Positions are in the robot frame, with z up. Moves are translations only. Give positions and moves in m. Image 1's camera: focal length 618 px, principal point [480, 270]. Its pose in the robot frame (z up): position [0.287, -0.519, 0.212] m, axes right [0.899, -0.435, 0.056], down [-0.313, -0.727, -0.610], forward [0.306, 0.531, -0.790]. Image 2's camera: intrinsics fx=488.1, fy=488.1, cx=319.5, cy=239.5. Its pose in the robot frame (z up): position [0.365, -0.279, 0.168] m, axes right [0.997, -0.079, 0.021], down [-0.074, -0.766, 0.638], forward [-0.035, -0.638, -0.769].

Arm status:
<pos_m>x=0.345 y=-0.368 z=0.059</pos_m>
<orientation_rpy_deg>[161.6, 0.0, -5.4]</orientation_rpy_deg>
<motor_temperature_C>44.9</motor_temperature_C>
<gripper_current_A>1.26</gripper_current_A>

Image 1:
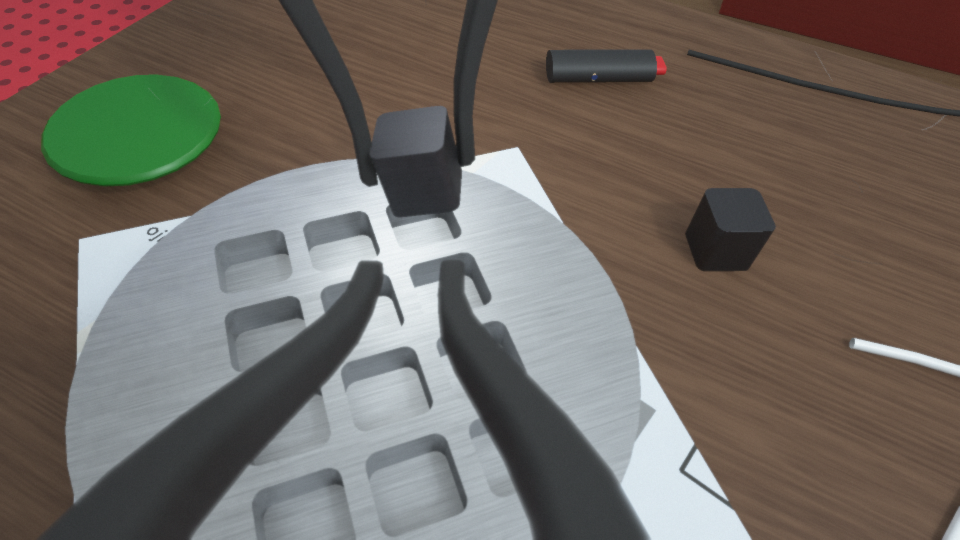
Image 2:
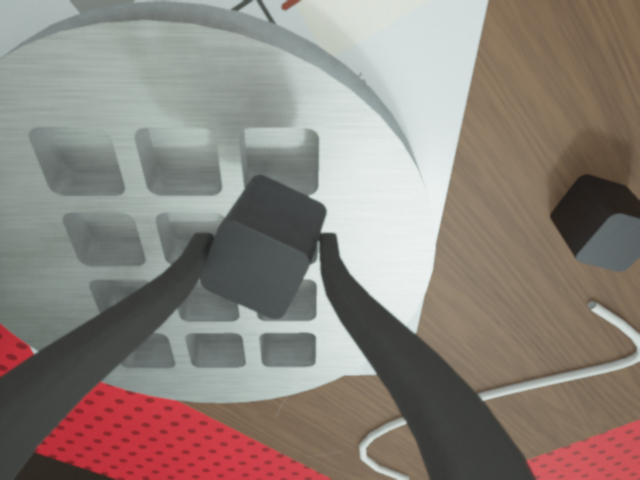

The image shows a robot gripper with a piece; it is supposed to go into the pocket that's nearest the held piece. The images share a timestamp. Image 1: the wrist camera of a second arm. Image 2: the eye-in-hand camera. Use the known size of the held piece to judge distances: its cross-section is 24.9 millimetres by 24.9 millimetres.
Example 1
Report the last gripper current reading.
1.26 A

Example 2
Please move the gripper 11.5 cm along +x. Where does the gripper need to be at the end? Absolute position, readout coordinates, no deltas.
x=0.460 y=-0.368 z=0.059
